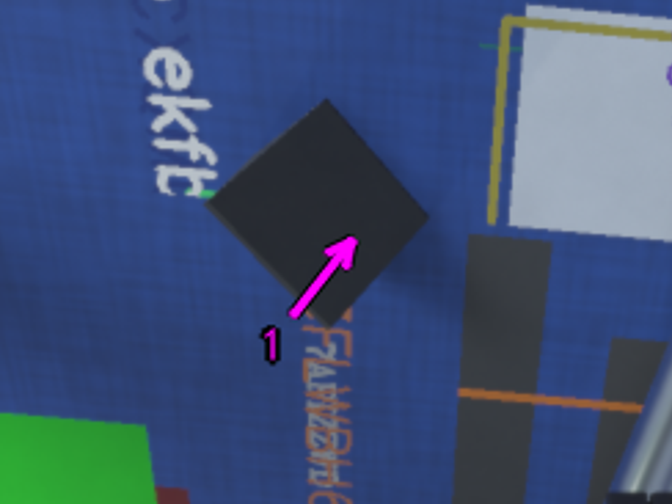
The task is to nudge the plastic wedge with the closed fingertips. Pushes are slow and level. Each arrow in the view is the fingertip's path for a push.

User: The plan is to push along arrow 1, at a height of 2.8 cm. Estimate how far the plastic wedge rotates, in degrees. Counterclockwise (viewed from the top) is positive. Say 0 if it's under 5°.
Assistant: 43
